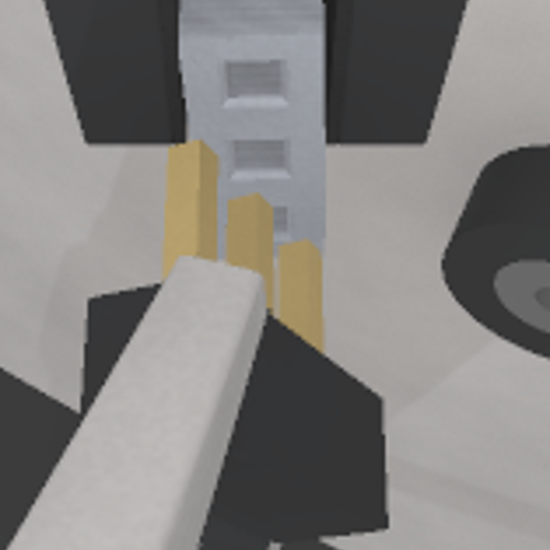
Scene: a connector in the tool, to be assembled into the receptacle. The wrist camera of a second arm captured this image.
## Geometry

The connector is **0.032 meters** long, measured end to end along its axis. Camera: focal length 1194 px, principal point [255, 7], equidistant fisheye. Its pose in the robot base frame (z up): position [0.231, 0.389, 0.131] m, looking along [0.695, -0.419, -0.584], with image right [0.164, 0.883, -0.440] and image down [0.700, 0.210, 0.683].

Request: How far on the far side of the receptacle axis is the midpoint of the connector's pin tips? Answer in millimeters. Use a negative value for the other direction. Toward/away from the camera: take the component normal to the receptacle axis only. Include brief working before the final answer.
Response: Leading end at [250, 203], receptacle at [259, 160]
Gap along the axis ≈ 3.6 mm
Pushed straight in, it lands at [250, 176]
Its miss has a component of 16.8 px away from the camera
Scale that way ≈ 5.73 px/mm
Offset = 16.8 / 5.73 = 2.9 mm
Answer: 2.9
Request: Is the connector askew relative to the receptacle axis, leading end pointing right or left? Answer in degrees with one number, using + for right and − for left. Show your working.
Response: Leading end at [250, 203]
30 mm back along its center line: [249, 482]
If it were straight, that would be at [248, 468]
The difference has a component of 1.8 px right
At about 10.89 px/mm, that's 1.8 / 10.89 = 0.2 mm
Its back end leans asin(0.2 / 30) = 0° that way
Answer: 0
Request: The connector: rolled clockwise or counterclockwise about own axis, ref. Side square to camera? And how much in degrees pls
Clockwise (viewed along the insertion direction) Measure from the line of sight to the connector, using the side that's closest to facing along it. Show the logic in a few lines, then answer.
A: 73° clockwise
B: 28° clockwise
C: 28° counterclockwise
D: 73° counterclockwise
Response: Across its leading end, its midline runs from [235, 207] to [265, 200]
Square to the camera, that would run from [233, 203] to [267, 203]
So it's rolled about 28° counterclockwise
Answer: C
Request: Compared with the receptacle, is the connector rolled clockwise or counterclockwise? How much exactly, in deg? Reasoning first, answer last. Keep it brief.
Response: Across its leading end, its midline runs from [235, 207] to [265, 200]
Matched to the receptacle, that would run from [233, 204] to [267, 203]
So it's rolled about 25° counterclockwise
Answer: counterclockwise, 25°
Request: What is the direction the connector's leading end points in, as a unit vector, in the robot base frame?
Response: [-0.13, -0.42, -0.90]
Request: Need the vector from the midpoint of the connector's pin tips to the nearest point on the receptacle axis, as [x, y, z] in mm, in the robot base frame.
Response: [-2.7, 1.2, -0.6]
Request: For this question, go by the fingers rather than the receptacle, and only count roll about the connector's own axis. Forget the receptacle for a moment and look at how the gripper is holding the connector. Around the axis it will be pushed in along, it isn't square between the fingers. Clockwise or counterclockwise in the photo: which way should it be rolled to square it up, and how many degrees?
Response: clockwise, 24 degrees
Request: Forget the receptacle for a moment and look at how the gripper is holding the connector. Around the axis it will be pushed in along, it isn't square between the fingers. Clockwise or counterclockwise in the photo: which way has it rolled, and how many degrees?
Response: counterclockwise, 24 degrees
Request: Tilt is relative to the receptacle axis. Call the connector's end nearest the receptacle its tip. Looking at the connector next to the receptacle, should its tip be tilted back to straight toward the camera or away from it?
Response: Its tip should be tilted back away from the camera.
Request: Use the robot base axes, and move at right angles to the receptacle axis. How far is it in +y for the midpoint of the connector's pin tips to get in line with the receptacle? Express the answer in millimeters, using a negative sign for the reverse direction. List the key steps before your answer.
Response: Move right ≈ 0.9 mm, along [0.17, 0.88, -0.44]
Move away from the camera ≈ -2.9 mm, along [0.99, -0.15, 0.07]
y: 0.9 × 0.88 + -2.9 × -0.15 = 1.2 mm
Answer: 1.2
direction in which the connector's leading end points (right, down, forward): [0.00, -0.79, 0.61]
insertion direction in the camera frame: [0.00, -0.71, 0.71]
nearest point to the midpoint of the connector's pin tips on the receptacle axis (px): [259, 187]
